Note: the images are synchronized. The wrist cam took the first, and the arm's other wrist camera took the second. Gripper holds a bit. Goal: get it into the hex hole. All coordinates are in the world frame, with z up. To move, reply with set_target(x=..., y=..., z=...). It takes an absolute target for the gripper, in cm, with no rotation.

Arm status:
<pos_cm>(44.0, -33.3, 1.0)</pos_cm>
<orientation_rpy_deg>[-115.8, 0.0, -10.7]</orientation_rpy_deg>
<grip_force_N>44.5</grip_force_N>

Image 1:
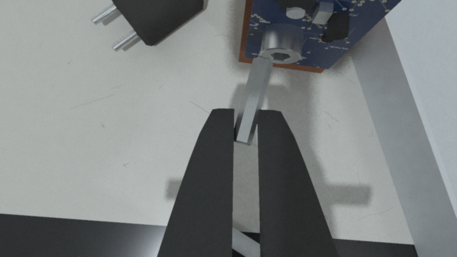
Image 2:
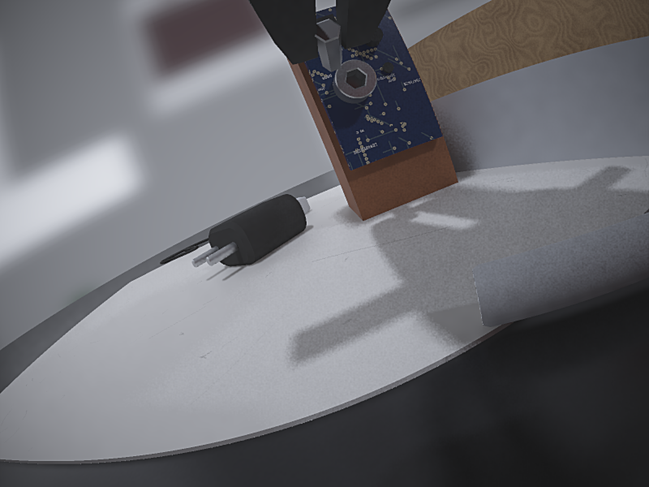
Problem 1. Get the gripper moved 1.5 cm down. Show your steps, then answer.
Now at (44.0, -33.3, 1.0)
Move by (0.0, 0.0, -1.5)
x: 44.0 + 0.0 = 44.0
y: -33.3 + 0.0 = -33.3
z: 1.0 - 1.5 = -0.5
=> set_target(x=44.0, y=-33.3, z=-0.5)
